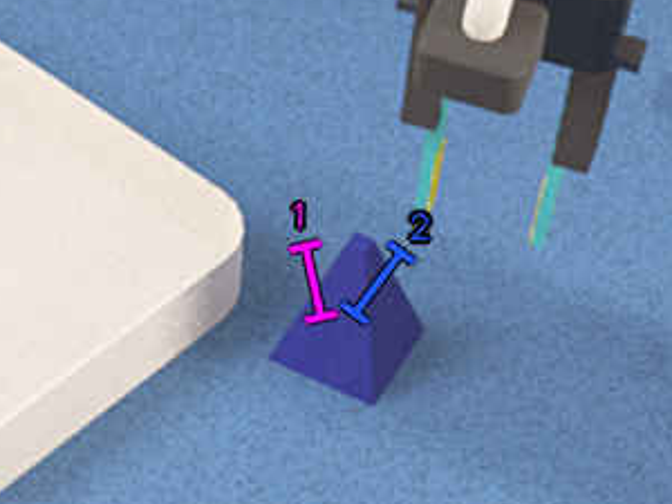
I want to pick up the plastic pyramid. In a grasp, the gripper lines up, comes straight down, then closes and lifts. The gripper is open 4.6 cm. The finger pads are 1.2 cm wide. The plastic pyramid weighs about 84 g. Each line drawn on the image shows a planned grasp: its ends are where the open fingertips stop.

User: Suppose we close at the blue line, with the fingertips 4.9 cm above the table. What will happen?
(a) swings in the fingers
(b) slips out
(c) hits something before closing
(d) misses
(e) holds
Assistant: e
